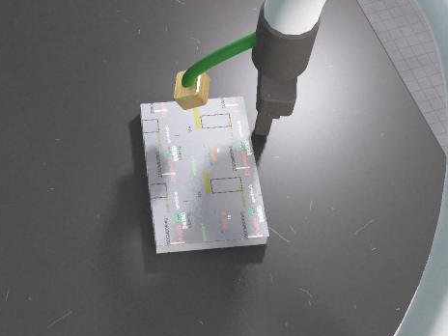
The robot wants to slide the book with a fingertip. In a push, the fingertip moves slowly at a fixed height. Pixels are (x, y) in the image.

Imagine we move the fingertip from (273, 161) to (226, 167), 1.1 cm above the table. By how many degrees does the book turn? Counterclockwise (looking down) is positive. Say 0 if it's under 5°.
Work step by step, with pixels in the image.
In the image, it goes mostly left.
The center of mass is at (201, 171).
The push's line passes through the center of mass.
Pushing left, through the center of mass, slides it with almost no turn.
Answer: 0
